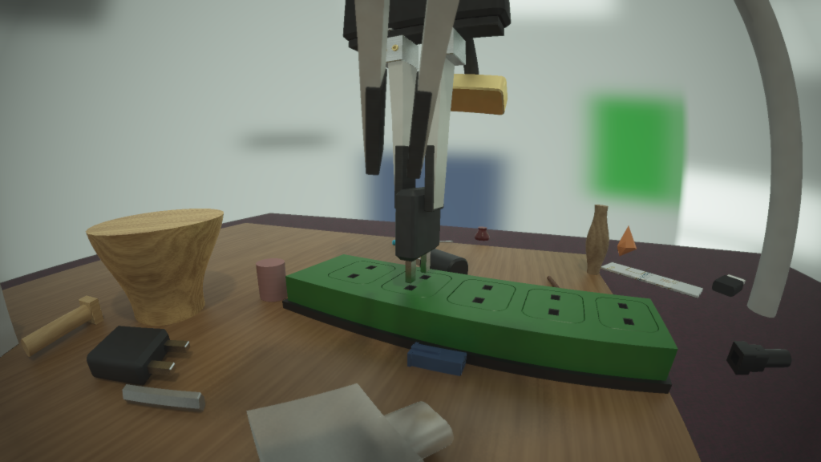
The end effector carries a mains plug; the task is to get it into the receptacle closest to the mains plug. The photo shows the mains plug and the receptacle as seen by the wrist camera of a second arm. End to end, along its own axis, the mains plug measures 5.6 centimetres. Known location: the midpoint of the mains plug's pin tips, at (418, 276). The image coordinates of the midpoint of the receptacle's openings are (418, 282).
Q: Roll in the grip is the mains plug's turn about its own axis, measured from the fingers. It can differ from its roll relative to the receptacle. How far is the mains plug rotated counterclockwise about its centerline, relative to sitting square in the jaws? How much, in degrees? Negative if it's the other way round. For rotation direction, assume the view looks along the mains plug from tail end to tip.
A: 0

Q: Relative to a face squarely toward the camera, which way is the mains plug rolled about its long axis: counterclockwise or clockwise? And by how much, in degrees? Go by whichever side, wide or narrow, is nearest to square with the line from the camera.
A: Clockwise, 25°

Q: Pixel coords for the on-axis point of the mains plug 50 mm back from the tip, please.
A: (419, 198)

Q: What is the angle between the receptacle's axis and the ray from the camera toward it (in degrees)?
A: 70°

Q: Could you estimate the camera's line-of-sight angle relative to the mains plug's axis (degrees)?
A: 71°

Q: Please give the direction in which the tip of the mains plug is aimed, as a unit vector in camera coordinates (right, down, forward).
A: [-0.01, 0.98, 0.20]

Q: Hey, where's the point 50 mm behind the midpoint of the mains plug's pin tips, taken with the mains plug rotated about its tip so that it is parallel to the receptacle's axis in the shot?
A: (419, 198)

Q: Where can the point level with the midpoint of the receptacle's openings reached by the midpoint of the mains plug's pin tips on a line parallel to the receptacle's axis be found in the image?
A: (418, 282)
